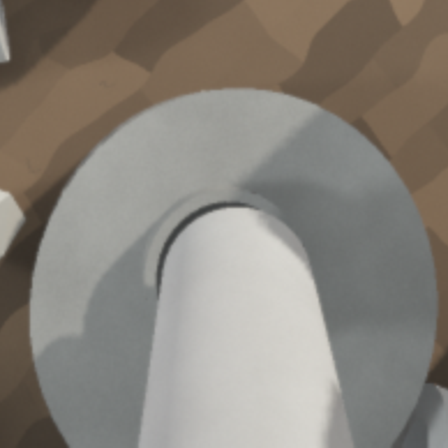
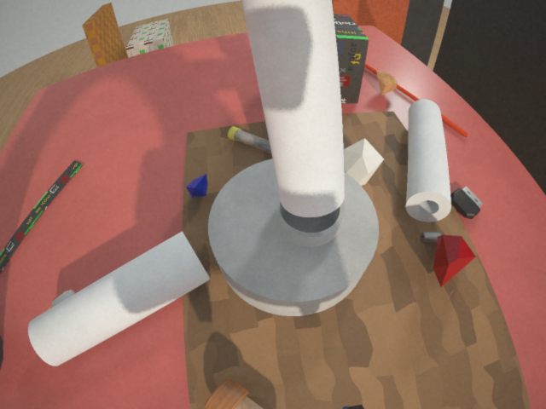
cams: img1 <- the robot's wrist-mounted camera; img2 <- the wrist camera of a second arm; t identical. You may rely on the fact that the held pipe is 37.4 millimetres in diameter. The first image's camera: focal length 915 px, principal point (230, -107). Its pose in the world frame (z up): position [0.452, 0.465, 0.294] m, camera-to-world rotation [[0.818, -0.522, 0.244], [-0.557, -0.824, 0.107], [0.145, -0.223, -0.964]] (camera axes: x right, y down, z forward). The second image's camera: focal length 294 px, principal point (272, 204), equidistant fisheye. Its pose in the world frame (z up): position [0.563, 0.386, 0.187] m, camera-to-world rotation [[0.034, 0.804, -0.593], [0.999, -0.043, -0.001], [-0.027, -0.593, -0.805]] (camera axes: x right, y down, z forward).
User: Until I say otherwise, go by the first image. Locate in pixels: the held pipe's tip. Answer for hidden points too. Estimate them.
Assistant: (237, 281)

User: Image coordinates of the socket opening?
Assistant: (227, 276)

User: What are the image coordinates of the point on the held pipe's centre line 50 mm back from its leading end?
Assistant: (242, 394)

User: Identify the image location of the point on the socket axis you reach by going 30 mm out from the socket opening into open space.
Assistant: (245, 300)

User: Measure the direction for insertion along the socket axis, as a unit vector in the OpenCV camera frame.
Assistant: [-0.14, 0.22, 0.96]

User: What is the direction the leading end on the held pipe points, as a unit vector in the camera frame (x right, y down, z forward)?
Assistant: [-0.01, -0.02, 1.00]

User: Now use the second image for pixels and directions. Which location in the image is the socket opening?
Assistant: (309, 206)

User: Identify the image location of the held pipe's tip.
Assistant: (312, 195)

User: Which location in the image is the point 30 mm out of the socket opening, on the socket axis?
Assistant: (313, 173)

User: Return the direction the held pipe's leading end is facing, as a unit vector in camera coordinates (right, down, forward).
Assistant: [0.16, 0.76, 0.63]

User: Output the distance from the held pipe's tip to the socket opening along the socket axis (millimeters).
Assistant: 12.5 mm

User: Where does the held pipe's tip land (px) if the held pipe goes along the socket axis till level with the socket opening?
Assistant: (310, 208)

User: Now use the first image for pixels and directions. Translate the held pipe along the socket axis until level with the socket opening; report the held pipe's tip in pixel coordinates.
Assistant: (229, 272)

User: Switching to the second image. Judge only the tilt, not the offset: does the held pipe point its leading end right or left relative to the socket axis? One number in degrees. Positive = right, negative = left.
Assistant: 10

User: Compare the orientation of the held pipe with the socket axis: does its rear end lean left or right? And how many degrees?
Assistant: Left, 10 deg

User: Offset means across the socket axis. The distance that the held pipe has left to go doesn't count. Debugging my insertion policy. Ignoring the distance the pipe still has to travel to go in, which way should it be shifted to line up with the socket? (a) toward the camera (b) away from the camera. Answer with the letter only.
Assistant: b

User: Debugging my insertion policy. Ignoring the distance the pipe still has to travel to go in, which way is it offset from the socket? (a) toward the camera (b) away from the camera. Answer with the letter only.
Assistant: a

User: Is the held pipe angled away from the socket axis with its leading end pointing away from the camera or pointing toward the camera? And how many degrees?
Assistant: Toward, 12 deg

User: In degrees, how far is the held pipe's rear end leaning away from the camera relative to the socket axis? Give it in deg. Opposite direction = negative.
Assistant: 12
